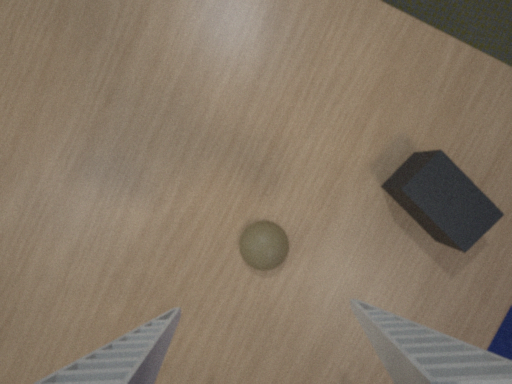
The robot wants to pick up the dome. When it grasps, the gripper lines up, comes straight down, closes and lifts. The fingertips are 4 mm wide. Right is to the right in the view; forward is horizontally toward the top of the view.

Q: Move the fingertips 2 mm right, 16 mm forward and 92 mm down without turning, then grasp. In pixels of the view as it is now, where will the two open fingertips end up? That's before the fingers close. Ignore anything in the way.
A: (209, 240) and (318, 235)

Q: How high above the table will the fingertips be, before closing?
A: 14 mm

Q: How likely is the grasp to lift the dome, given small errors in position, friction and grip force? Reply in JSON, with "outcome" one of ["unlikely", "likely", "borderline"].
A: {"outcome": "unlikely"}
